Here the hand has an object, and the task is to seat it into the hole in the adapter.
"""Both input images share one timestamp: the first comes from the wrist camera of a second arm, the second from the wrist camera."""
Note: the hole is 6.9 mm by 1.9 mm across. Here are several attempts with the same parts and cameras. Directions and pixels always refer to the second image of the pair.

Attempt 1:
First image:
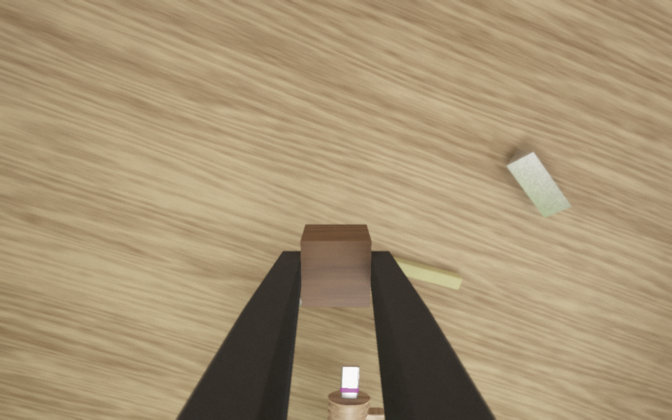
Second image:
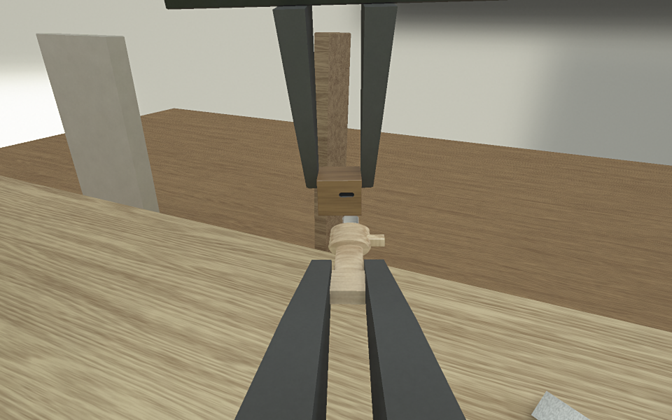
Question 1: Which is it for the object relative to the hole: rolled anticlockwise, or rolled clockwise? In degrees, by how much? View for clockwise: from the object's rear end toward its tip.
0°

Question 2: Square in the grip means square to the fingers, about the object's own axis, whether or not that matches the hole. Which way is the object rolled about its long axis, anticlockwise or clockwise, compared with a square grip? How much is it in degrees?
0°
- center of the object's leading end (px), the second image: [350, 217]
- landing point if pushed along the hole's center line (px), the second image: [349, 194]
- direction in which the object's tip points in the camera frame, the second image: [0.05, -0.40, 0.91]

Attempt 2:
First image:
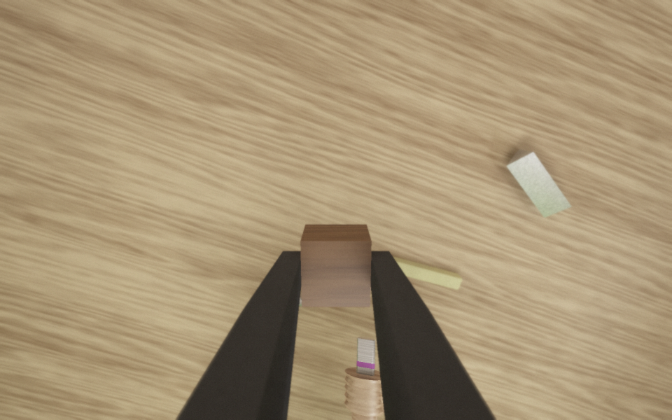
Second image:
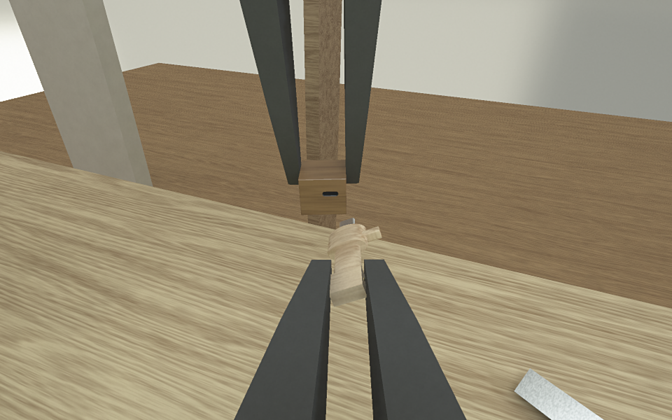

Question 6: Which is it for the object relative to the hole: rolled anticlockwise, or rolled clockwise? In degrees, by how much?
anticlockwise, 19°

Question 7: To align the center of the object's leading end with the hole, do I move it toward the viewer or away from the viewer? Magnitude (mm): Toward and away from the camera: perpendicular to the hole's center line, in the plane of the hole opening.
toward, 3.6 mm

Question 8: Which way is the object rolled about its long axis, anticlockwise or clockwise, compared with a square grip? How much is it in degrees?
anticlockwise, 19°
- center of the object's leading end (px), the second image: [347, 221]
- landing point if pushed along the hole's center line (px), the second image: [346, 200]
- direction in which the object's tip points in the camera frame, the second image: [0.02, -0.36, 0.93]
